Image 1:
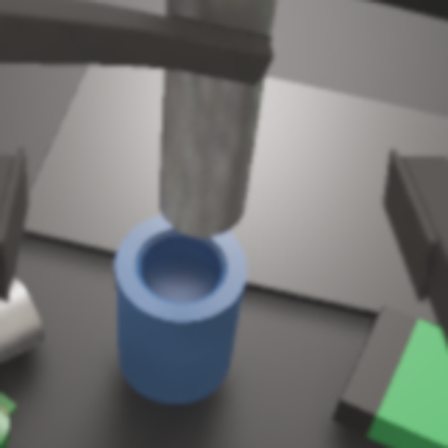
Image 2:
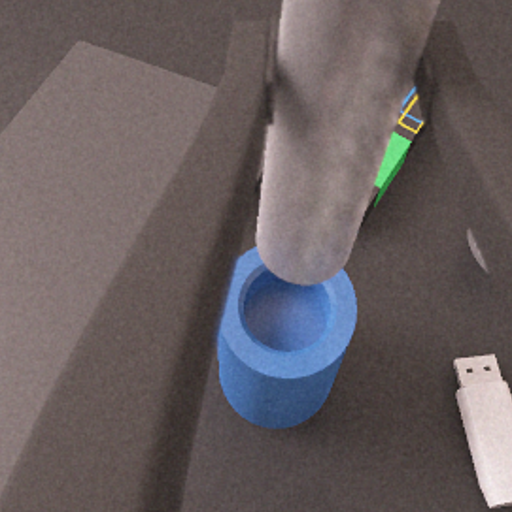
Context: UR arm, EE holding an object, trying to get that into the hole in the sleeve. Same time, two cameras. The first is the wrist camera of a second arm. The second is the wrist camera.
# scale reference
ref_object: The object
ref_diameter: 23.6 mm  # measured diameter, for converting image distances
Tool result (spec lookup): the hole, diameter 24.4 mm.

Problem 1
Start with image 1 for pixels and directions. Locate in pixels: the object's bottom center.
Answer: (202, 201)
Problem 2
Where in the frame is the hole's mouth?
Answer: (181, 265)
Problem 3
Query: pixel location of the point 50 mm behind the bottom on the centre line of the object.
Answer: (214, 68)
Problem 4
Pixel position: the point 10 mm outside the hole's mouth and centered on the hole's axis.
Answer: (182, 245)
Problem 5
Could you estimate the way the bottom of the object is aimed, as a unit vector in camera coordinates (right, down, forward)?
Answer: [-0.02, 0.61, 0.79]
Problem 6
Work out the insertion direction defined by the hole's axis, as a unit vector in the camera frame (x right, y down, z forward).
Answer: [-0.02, 0.62, 0.78]
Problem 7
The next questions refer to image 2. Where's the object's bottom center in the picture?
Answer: (303, 238)
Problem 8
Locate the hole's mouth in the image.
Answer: (287, 304)
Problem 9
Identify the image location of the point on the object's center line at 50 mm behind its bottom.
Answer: (331, 119)
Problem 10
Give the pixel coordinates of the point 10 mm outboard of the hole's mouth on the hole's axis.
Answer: (290, 289)
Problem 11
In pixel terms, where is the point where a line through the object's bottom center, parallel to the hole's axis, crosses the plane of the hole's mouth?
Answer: (294, 290)
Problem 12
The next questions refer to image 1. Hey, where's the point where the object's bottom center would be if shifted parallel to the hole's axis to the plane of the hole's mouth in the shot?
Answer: (195, 269)
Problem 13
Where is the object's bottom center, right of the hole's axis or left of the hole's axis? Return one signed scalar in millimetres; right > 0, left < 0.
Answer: +4.3
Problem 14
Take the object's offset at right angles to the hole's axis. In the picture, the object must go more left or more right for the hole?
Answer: More left
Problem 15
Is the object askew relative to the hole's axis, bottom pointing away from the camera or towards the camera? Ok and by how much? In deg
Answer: Away, 1°
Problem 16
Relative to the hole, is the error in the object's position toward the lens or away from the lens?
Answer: Toward the lens
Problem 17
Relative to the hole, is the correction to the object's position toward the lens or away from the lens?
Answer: Away from the lens
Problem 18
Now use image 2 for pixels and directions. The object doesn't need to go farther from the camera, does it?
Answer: No, it doesn't.
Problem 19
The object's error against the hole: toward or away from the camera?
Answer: Away
